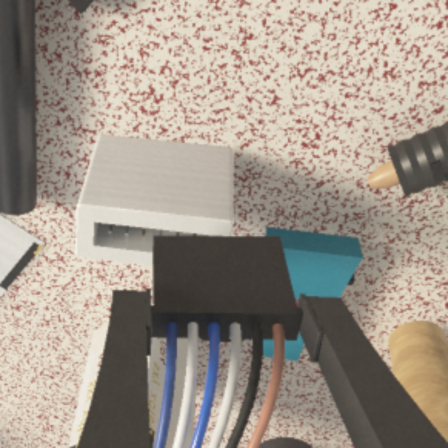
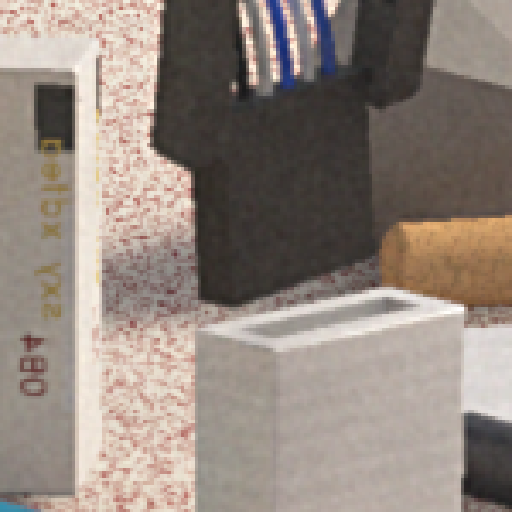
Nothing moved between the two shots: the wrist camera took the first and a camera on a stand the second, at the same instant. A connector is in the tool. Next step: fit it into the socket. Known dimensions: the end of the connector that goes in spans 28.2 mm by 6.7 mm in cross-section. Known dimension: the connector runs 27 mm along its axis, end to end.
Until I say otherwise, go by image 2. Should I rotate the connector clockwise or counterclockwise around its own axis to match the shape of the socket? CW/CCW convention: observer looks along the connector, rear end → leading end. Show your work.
Across its leading end, its midline runs from [269, 276] to [306, 283]
Matched to the socket, that would run from [271, 275] to [305, 284]
So it's rolled about 4° counterclockwise
So: clockwise

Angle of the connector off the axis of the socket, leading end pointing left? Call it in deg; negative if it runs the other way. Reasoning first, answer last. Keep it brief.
Leading end at [288, 279]
20 mm back along its center line: [279, 137]
If it were straight, that would be at [289, 134]
The difference has a component of 9.8 px left
At about 7.47 px/mm, that's 9.8 / 7.47 = 1.3 mm
Its rear end leans asin(1.3 / 20) = 4° that way, so its leading end points right
So: -4

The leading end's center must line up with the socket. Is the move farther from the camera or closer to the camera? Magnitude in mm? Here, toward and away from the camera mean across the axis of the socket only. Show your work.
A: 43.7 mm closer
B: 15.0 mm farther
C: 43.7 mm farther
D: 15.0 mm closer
Image 2: leading end at [288, 279], socket at [331, 317]
Image 1: leading end at [214, 247], socket at [151, 240]
Let g be the gap along the axis, d the offset away from image 2's camera, and s the offset to the right in image 2
s ≈ -6.0 mm
In image 2 it looks 5.0 mm out along the axis: 0.97 g + 0.24 d = 5.0
In image 1 it looks 14.6 mm across the axis (right is positive): -0.68 d - 0.73 s = 14.6
Solving: g = 8.9 mm, d = -15.0 mm
So: B

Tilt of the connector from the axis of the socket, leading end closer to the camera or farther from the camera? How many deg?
3° farther

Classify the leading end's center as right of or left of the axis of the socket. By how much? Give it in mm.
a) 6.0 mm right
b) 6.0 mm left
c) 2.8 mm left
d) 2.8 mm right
b

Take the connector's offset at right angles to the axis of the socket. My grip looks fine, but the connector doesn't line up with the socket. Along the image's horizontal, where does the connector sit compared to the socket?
To the left of it.
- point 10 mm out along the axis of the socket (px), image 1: [147, 265]
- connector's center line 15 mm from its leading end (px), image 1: [219, 289]
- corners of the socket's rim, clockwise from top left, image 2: [237, 329], [386, 296], [423, 305], [273, 338]
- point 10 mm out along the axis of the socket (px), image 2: [332, 247]
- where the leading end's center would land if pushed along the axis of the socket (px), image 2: [287, 342]
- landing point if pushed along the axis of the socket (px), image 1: [215, 225]

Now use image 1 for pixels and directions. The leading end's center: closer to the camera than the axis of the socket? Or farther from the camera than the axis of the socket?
closer

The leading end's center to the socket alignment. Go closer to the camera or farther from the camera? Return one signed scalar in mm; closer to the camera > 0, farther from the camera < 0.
-5.7
